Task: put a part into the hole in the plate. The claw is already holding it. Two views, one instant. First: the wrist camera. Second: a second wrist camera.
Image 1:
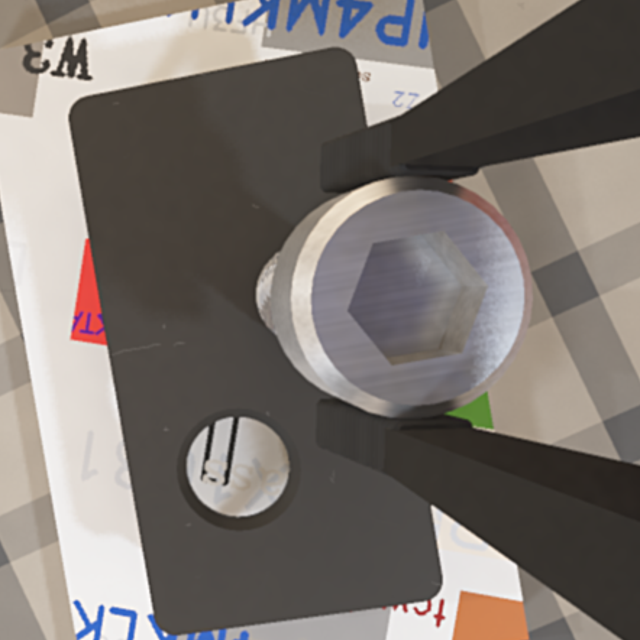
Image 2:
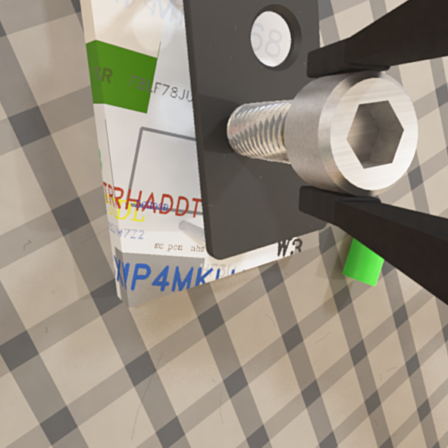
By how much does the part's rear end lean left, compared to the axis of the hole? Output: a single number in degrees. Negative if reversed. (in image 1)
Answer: -7
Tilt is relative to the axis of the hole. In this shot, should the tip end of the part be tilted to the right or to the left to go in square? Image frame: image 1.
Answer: It should be tilted to the right.
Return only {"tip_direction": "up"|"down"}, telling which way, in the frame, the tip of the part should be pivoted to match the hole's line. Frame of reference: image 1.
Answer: {"tip_direction": "down"}
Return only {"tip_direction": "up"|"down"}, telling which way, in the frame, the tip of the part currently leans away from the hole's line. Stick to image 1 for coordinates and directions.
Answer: {"tip_direction": "up"}
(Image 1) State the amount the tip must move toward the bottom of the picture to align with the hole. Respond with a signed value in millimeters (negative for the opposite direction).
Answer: 35
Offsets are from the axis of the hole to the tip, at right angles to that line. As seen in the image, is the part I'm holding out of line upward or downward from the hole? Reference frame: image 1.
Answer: upward
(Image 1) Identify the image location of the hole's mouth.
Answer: (238, 469)
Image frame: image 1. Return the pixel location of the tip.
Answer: (304, 294)
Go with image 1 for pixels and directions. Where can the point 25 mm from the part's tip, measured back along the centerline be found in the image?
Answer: (338, 295)
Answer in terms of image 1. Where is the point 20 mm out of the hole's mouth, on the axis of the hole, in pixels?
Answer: (241, 488)
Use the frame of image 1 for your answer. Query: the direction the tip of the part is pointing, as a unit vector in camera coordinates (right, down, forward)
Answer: [-0.02, -0.06, 1.00]
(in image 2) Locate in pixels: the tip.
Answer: (249, 130)
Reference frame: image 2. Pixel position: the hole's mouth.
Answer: (276, 38)
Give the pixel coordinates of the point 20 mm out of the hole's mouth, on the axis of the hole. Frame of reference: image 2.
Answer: (313, 31)
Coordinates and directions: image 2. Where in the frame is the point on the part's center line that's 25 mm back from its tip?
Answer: (287, 131)
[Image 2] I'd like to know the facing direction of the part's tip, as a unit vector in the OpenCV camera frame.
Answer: [-0.38, -0.07, 0.92]
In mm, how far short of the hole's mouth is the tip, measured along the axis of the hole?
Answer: 4 mm
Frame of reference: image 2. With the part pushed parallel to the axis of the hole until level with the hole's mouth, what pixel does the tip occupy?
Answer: (243, 129)
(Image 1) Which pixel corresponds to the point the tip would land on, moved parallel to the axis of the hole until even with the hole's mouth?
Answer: (302, 294)
